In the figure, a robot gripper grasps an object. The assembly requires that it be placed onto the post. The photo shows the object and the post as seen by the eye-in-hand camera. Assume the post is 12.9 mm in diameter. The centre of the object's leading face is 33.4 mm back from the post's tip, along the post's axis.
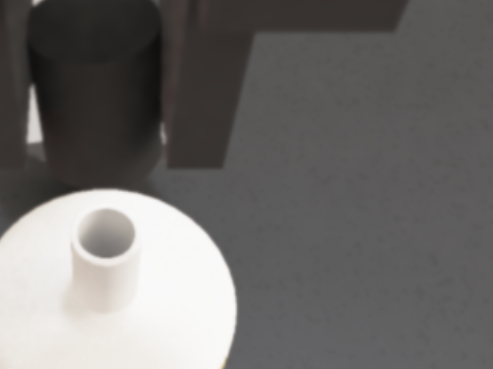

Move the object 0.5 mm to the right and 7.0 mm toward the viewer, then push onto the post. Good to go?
Not yet. That move goes the wrong way. Tilt the object's rear end 4° to the right and 6° toward the viewer, pivoting on its leading end. Move the object 0.5 mm to the right and 7.0 mm away from the viewer. Then guide it straight on.
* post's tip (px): [106, 232]
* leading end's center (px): [103, 147]
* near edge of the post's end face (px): [106, 264]
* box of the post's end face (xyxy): [69, 202, 142, 264]
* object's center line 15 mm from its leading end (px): [95, 63]
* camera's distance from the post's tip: 13.5 cm
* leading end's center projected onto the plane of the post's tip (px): [102, 267]
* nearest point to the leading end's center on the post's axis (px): [107, 109]
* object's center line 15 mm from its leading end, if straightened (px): [104, 72]
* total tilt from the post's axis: 7°
